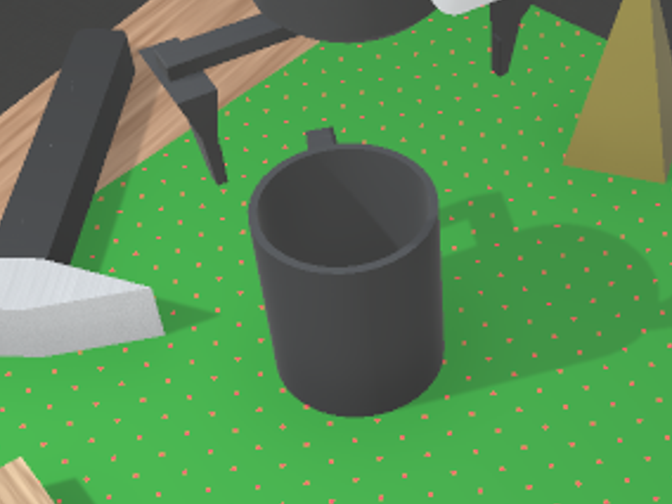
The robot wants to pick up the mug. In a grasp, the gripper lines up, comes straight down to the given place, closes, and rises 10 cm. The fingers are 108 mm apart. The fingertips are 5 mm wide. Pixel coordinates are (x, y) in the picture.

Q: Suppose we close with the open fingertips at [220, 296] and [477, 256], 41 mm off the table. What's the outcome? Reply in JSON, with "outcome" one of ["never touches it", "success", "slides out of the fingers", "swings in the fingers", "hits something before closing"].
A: {"outcome": "success"}
